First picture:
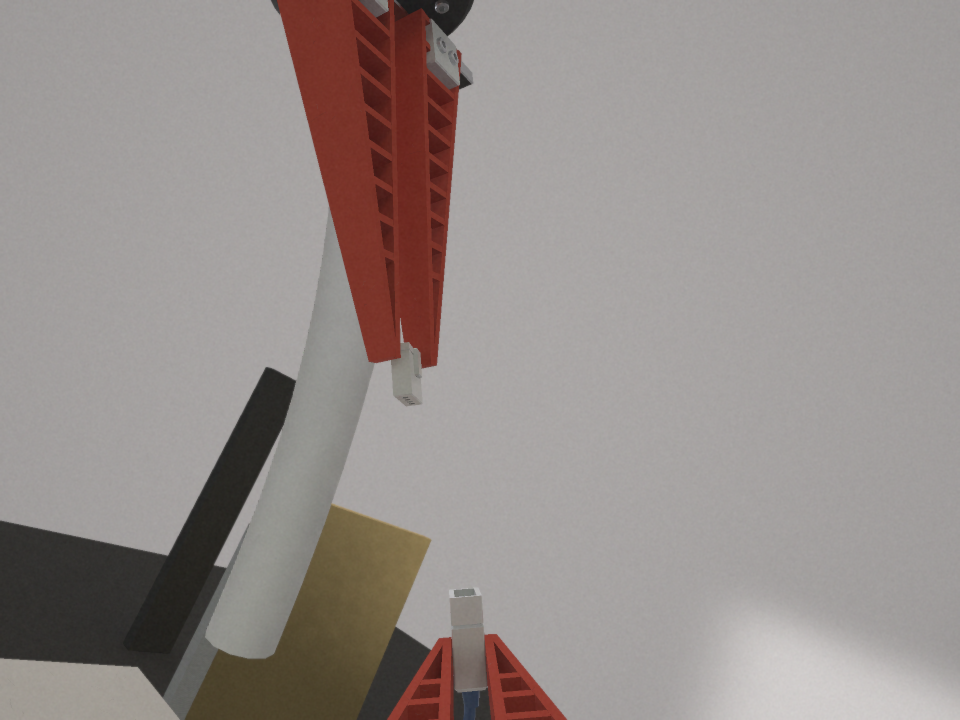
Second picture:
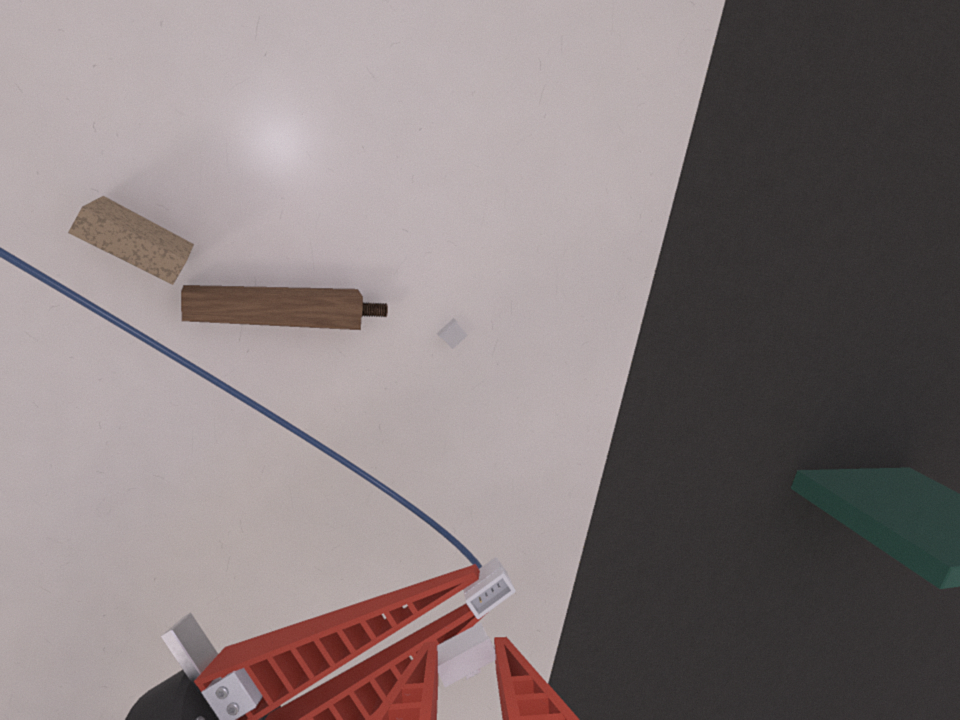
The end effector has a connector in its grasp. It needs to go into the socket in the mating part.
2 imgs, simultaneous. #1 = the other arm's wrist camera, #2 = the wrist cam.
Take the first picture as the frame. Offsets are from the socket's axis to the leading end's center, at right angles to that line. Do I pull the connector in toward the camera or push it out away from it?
Push it out away from the camera, 9 mm.
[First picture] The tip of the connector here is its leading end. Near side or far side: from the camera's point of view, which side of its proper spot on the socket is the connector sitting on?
Near side
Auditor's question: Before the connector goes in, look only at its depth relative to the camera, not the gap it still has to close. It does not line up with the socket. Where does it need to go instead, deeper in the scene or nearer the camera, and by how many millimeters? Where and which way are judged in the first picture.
Deeper in the scene, 9 mm
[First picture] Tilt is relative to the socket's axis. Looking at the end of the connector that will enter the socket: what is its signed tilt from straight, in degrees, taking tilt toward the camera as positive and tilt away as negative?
2.7°
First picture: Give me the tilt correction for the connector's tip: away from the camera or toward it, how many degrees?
Away from the camera, 2.7°
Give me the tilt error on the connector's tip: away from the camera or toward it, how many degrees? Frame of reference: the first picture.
Toward the camera, 2.7°
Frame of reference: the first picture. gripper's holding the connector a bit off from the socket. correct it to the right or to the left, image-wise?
to the right
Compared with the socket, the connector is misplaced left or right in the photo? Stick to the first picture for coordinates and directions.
Left
